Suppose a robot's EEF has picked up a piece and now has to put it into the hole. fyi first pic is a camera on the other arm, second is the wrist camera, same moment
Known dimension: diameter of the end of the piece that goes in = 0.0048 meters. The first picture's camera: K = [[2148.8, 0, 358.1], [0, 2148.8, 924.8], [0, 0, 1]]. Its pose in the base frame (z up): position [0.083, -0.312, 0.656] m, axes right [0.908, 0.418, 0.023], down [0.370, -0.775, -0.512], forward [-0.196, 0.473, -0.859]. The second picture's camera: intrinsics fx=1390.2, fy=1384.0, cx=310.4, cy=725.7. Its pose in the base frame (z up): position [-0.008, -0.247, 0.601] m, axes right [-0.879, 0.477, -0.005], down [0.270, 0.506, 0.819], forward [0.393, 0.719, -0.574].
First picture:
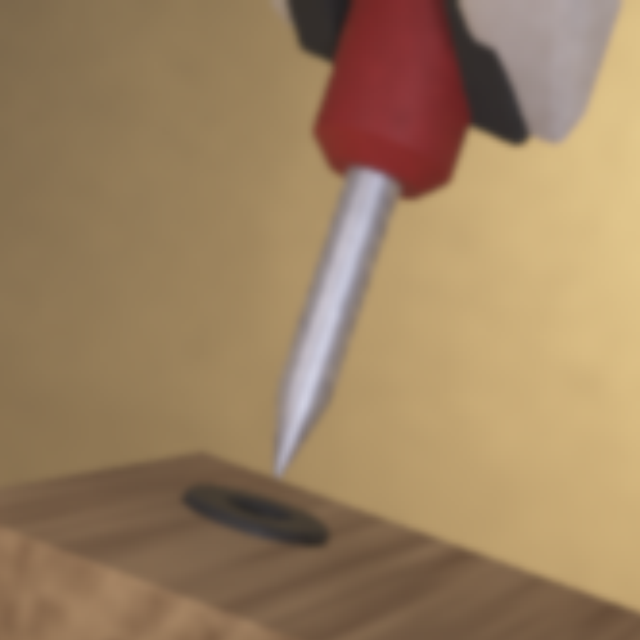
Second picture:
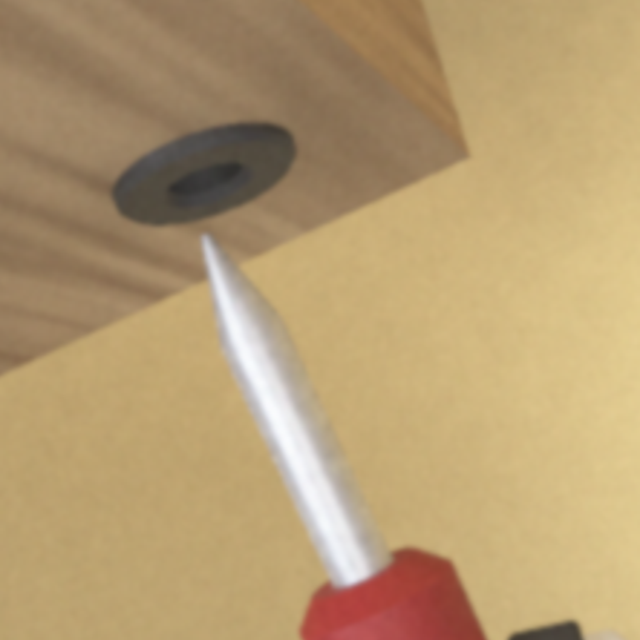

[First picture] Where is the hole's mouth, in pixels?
(258, 508)
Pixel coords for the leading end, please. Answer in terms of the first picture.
(276, 475)
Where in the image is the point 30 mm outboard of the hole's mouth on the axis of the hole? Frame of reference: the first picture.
(358, 152)
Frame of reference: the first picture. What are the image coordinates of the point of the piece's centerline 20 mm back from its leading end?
(352, 247)
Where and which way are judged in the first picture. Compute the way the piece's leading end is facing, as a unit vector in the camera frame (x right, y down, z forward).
[-0.32, 0.94, 0.09]
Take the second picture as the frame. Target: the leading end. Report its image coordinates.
(205, 235)
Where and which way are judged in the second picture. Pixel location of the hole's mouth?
(208, 185)
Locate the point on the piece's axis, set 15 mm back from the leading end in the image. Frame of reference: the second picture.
(299, 436)
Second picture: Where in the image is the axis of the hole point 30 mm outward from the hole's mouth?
(340, 602)
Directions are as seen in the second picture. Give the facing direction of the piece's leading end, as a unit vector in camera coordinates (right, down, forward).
[-0.43, -0.87, -0.25]
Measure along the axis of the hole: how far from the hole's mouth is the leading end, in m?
0.0033 m
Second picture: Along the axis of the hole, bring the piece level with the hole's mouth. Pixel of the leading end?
(191, 189)
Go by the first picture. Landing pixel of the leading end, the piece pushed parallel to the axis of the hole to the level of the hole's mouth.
(266, 512)
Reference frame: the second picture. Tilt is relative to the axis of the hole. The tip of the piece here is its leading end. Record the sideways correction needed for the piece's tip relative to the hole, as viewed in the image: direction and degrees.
Right, 8°
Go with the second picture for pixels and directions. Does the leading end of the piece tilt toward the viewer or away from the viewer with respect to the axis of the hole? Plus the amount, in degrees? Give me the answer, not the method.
14° toward
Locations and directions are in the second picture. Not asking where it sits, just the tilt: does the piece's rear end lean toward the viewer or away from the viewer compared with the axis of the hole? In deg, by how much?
14° away
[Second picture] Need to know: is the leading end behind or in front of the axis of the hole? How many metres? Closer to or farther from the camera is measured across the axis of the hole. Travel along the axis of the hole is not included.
0.0003 m in front
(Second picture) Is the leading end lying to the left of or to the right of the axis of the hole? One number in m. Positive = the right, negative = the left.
-0.0012
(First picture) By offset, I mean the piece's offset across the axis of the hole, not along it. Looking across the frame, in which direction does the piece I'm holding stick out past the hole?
To the right.
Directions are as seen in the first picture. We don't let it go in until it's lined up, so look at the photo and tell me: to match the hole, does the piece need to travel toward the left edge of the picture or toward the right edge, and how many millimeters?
Toward the left edge, 0.7 mm
